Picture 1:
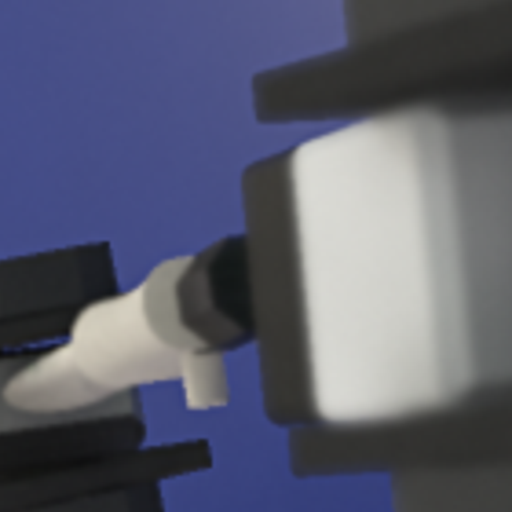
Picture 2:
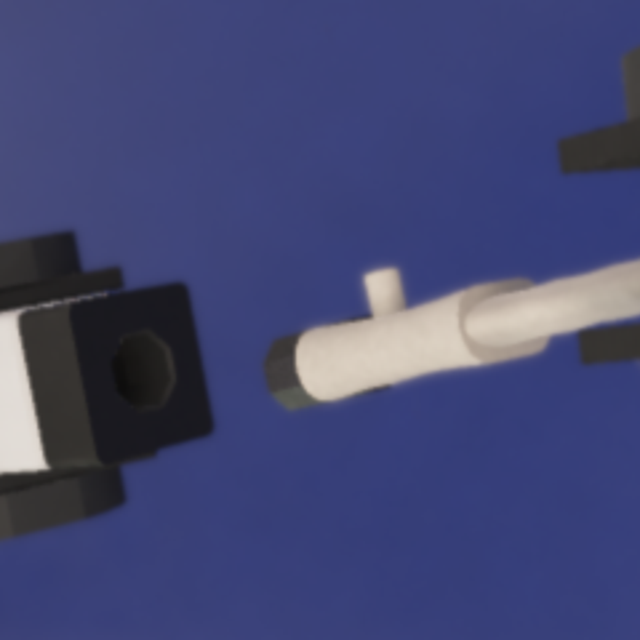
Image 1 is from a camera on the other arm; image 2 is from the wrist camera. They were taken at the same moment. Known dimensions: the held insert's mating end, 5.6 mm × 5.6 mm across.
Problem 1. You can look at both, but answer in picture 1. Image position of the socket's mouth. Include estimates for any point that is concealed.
[377, 283]
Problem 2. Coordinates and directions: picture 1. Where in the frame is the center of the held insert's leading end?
[253, 281]
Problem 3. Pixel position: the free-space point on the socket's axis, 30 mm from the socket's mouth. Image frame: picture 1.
[198, 321]
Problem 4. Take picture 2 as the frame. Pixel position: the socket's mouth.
[143, 371]
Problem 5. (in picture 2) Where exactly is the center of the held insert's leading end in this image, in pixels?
[289, 373]
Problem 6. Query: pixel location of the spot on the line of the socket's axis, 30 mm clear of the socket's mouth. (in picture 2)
[414, 337]
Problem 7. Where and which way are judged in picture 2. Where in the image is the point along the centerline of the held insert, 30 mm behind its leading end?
[598, 296]
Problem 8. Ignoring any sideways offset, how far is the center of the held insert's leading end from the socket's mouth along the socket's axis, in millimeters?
17.3 mm
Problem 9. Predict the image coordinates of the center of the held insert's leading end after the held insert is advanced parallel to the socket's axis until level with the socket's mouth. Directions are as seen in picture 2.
[141, 390]
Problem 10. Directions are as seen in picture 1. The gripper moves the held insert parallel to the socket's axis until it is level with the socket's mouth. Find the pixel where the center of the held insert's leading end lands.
[363, 255]
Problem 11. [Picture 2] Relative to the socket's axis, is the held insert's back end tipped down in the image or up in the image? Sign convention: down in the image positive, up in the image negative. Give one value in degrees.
-5
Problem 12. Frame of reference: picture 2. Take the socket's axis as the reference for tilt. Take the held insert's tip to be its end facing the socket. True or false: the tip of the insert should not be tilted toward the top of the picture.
False
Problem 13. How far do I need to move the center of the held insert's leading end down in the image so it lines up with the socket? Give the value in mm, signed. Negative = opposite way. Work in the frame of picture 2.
-1.5
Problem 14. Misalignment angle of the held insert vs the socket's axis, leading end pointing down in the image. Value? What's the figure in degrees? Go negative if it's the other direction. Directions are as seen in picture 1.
-5
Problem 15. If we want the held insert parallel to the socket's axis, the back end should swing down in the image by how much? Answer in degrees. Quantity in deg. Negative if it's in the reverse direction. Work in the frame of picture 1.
-5
